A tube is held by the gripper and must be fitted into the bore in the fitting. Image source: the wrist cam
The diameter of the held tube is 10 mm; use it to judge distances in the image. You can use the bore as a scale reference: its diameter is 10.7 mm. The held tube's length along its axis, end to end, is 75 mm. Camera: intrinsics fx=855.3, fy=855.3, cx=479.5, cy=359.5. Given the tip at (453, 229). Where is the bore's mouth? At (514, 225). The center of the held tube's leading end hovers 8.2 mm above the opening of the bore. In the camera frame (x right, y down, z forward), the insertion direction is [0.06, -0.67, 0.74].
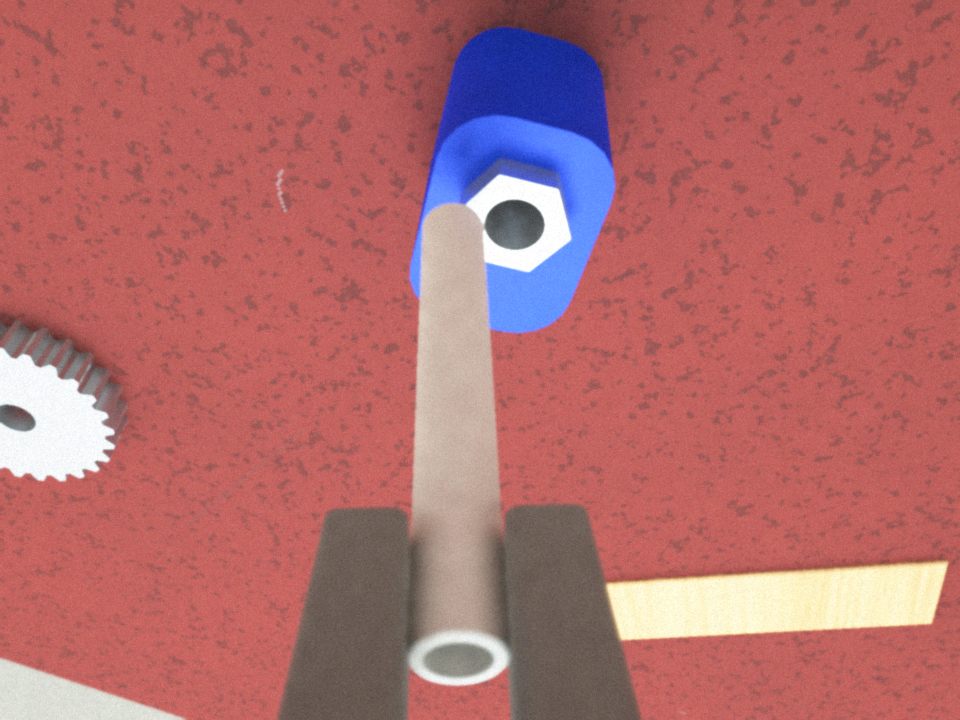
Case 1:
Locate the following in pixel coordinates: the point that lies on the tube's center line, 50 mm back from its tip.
(456, 462)
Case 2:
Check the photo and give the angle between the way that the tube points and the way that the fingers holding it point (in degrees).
0 degrees
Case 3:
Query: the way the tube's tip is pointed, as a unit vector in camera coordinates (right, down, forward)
[-0.03, -0.67, 0.75]
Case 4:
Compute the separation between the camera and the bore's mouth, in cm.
14.9 cm
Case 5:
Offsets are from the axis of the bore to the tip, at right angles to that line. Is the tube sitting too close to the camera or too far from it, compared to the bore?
Too close
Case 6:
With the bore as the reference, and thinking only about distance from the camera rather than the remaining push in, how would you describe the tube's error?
Closer to the camera than the target
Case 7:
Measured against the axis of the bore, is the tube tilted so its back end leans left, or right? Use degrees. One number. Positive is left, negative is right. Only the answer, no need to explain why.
-5
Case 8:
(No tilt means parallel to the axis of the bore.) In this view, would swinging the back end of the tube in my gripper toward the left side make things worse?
No
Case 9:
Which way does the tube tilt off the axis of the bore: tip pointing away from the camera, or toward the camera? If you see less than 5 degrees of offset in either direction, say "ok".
ok
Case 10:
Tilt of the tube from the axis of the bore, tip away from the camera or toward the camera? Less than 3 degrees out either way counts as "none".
none
